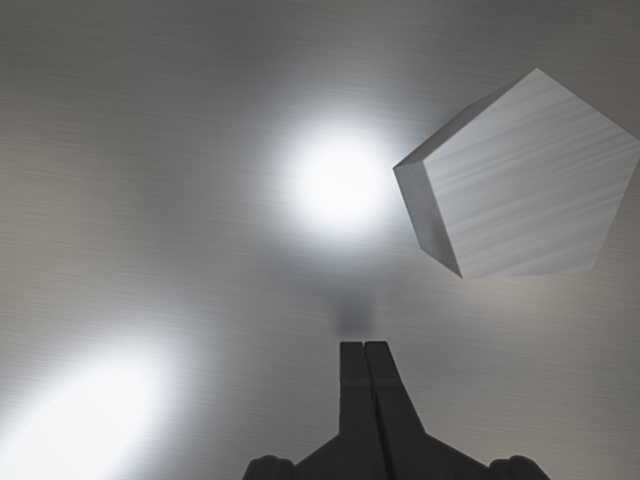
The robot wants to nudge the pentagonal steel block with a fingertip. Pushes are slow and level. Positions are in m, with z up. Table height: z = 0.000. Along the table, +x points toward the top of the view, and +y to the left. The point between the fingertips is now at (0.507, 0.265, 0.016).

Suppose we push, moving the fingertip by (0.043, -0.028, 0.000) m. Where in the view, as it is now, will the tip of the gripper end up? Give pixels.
(464, 227)

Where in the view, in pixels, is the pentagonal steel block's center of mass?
(491, 187)

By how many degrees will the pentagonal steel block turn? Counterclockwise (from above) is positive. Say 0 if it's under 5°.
0
